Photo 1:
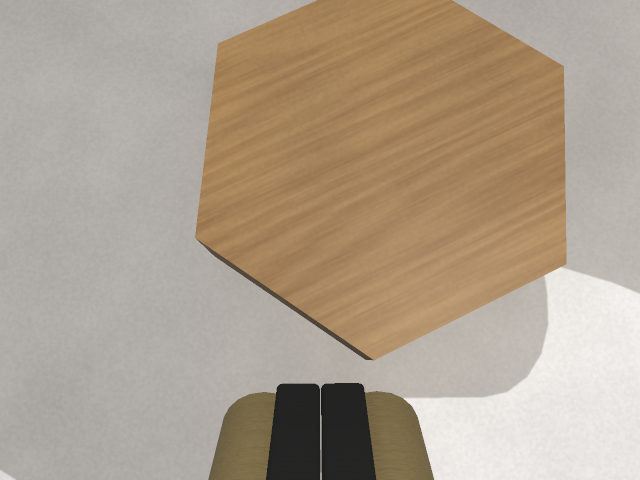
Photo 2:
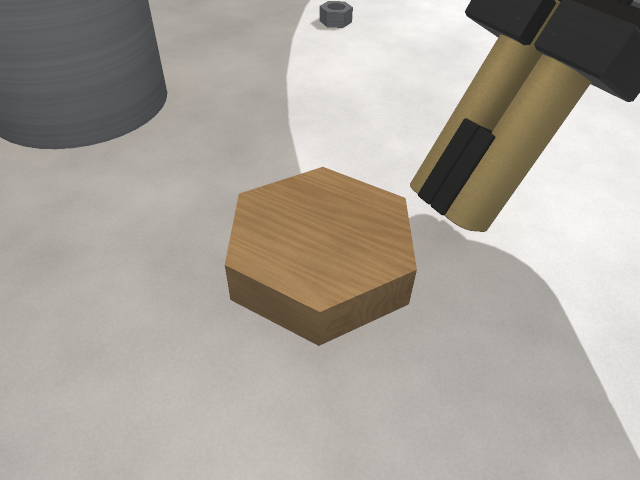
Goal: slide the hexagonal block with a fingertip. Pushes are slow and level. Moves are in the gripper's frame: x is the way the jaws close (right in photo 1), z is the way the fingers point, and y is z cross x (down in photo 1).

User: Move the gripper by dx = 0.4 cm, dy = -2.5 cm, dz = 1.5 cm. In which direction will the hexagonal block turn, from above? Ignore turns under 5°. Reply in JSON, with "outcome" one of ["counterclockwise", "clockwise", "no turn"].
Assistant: {"outcome": "no turn"}
